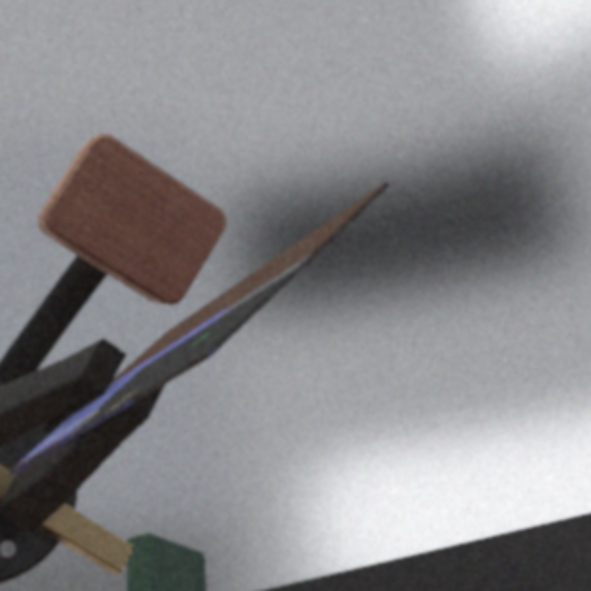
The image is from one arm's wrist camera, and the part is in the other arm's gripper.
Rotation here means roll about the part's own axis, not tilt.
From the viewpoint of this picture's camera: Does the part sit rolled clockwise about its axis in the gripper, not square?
yes
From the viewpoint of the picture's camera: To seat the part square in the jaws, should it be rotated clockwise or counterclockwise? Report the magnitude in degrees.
counterclockwise, 17.9°
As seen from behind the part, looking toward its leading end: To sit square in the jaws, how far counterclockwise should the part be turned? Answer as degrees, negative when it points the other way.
-17.9
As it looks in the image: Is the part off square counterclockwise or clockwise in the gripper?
clockwise
